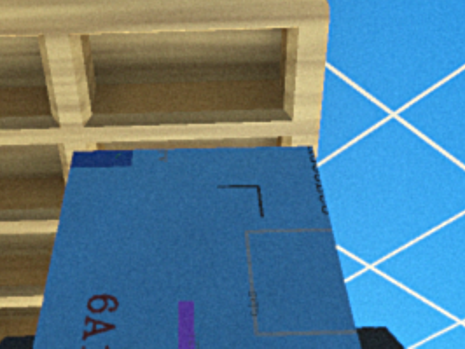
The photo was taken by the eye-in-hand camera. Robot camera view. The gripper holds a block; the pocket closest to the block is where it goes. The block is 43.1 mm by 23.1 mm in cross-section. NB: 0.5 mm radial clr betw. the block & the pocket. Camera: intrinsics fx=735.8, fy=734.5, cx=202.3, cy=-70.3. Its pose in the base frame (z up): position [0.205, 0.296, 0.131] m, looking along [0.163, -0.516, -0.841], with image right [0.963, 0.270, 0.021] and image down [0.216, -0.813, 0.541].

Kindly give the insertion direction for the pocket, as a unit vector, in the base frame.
[0.00, 0.00, -1.00]

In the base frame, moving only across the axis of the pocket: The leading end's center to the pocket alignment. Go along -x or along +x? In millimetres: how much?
-x, 1.8 mm

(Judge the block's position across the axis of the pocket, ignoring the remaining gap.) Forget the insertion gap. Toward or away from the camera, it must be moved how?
Toward the camera

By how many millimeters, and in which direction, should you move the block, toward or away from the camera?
1.6 mm toward the camera

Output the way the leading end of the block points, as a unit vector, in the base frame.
[0.04, -0.15, -0.99]

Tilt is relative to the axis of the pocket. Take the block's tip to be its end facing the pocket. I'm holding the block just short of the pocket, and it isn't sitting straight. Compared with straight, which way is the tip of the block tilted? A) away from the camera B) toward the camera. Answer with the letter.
A

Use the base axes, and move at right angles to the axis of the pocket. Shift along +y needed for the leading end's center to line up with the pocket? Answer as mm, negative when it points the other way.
1.2
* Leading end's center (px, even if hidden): [193, 194]
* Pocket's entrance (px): [186, 79]
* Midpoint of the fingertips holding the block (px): [196, 347]
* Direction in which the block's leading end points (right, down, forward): [-0.02, -0.40, 0.91]
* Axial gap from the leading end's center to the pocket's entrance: 28.8 mm
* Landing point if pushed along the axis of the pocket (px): [192, 84]
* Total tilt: 9°
